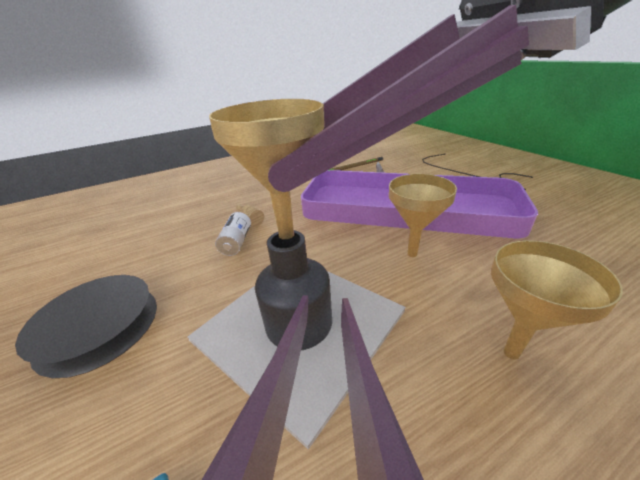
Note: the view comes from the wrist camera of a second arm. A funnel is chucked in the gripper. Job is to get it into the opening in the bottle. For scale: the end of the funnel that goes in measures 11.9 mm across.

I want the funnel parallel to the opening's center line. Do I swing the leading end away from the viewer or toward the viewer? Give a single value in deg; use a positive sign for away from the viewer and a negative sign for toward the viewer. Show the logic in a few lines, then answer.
If it were straight, the funnel would be seen about 57° from end-on
It's seen about 57° from end-on
Its top leans 57 - 57 = 0°
So: 0
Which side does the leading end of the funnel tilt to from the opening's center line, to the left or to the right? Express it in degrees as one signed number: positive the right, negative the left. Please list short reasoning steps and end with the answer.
Leading end at (286, 234)
50 mm back along its center line: (274, 157)
If it were straight, that would be at (274, 157)
The difference has a component of 0.0 px to the left
At about 1.86 px/mm, that's 0.0 / 1.86 = 0.0 mm
Its top leans asin(0.0 / 50) = 0° that way
So: 0
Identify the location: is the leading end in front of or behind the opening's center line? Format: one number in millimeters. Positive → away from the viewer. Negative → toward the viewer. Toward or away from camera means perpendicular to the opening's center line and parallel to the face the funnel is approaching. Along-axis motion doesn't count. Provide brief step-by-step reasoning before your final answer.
Leading end at (286, 234), opening at (285, 239)
Gap along the axis ≈ 1.5 mm
Pushed straight in, it lands at (286, 236)
Its miss has a component of 2.6 px away from the viewer
Scale that way ≈ 0.87 px/mm
Offset = 2.6 / 0.87 = 3.0 mm
So: 3.0
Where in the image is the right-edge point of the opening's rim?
(300, 237)
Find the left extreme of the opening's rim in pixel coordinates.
(270, 242)
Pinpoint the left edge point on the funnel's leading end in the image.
(279, 236)
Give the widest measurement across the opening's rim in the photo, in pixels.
30 px
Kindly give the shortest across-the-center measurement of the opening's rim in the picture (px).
16 px
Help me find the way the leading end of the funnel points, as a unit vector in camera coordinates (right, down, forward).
[0.07, 0.82, 0.57]
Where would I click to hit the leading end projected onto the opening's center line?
(285, 237)
